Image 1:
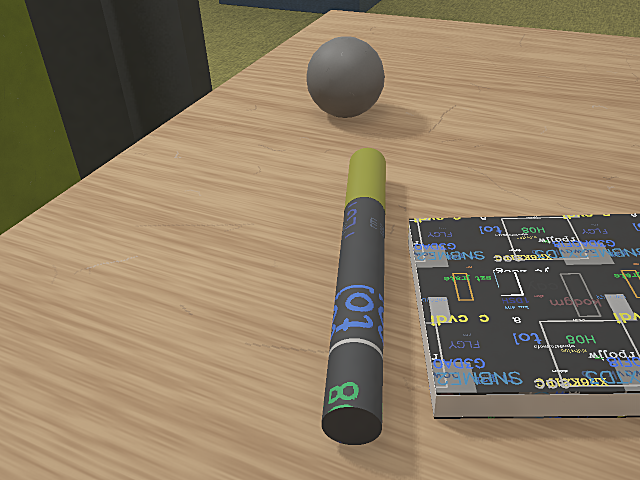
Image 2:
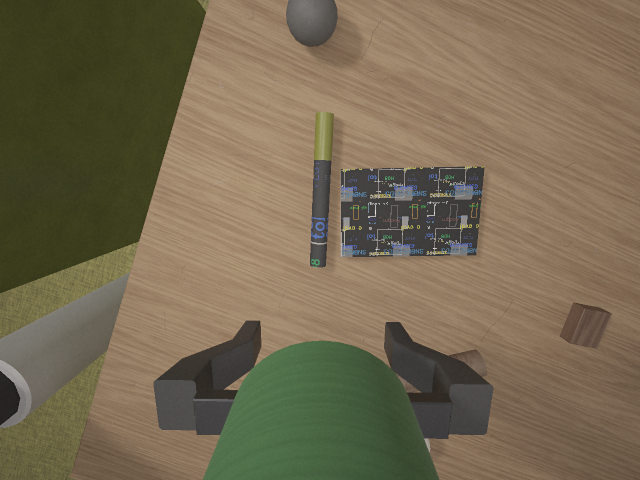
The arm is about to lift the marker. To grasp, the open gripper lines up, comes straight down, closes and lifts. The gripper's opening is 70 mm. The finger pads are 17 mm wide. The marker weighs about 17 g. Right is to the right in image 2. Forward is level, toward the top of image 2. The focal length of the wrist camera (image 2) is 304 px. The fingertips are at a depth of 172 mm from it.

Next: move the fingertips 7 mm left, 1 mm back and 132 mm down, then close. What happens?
It's held firmly, and lifts cleanly.
